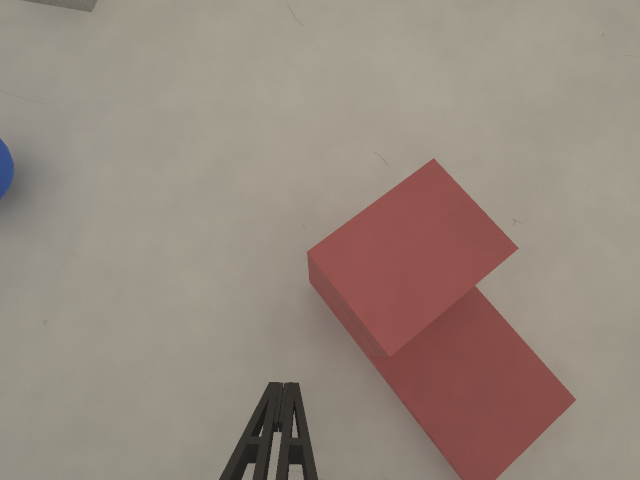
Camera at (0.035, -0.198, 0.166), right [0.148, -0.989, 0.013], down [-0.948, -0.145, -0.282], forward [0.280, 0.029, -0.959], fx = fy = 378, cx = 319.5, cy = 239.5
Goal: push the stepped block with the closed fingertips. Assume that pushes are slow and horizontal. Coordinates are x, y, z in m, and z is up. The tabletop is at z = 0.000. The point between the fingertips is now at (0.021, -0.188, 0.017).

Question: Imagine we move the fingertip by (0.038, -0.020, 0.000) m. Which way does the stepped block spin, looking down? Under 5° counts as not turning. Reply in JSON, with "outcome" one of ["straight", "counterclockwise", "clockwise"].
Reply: {"outcome": "clockwise"}
